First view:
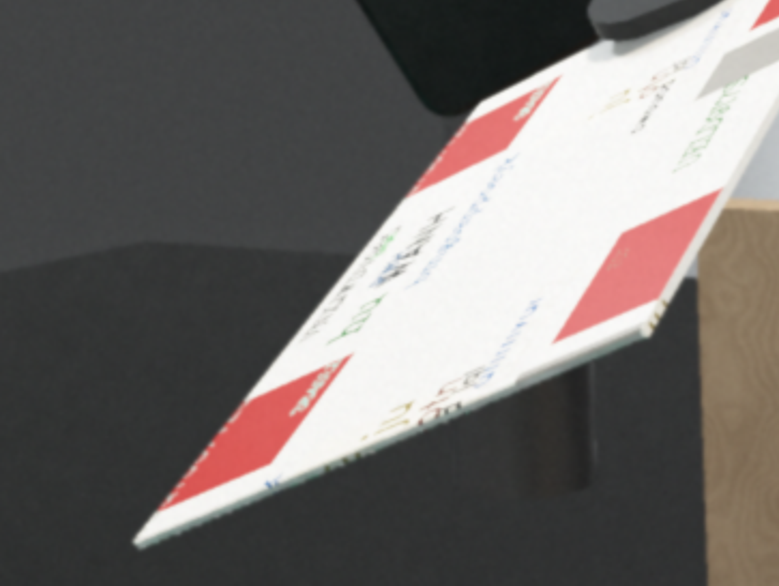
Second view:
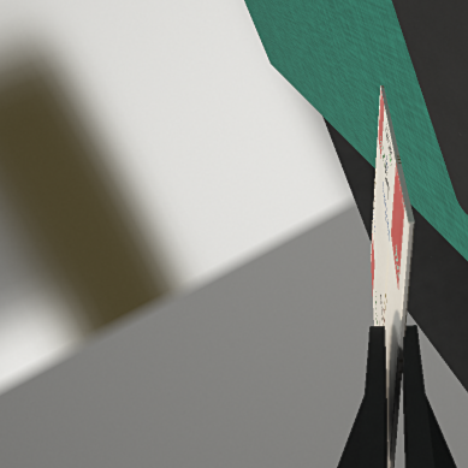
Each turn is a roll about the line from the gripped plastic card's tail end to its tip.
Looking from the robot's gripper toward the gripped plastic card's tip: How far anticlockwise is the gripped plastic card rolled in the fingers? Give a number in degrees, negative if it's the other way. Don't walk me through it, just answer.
-5
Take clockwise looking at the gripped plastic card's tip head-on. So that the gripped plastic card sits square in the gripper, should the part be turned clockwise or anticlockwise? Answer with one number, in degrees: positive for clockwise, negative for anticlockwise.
5
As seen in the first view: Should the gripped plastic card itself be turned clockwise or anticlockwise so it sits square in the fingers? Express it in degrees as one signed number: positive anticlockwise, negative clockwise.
-5
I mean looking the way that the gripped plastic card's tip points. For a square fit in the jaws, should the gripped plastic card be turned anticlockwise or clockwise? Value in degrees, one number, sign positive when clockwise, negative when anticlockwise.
-5
